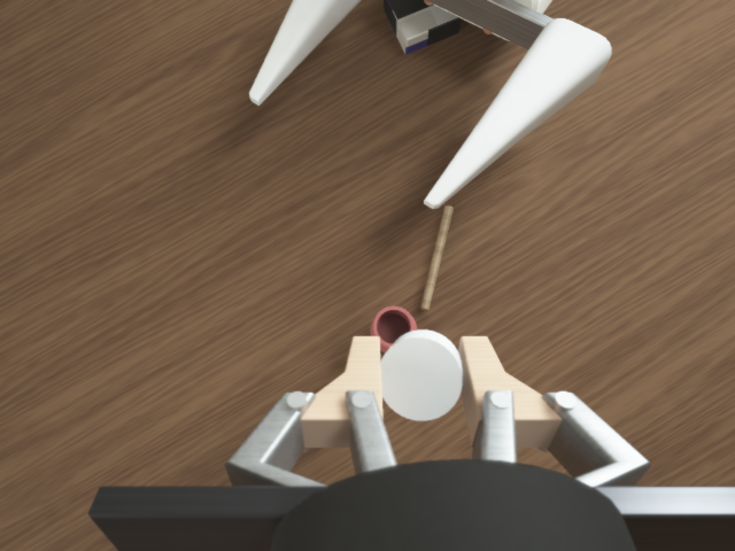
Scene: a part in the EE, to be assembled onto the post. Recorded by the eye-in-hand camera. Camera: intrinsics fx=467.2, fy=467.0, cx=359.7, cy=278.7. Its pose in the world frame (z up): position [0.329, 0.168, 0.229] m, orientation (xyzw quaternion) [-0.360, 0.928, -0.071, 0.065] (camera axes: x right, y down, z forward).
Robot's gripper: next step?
Swing the part's tail end 8.1° right and 12.0° up in the image, pivoting on its bottom. Move the part 8.2 mm left and 15.1 mm up in the image. Then slide it straight on.
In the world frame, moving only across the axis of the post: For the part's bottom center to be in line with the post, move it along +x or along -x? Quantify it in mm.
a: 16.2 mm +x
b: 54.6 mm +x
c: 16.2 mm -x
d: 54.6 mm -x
a
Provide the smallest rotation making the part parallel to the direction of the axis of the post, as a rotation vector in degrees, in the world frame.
[14, 2, 0]
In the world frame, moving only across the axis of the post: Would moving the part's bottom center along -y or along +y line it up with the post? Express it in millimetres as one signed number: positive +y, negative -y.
-5.5
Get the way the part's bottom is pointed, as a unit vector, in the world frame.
[0.04, -0.25, -0.97]
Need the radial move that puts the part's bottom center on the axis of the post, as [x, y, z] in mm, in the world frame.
[16.2, -5.5, 0.0]
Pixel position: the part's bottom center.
(423, 367)
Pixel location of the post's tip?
(393, 326)
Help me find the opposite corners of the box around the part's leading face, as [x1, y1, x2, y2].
[386, 329, 461, 404]
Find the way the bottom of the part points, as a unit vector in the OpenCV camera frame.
[0.21, -0.03, 0.98]
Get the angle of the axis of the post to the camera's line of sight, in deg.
4.4
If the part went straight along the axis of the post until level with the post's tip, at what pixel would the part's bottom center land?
(415, 366)
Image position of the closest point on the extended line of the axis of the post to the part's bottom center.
(393, 314)
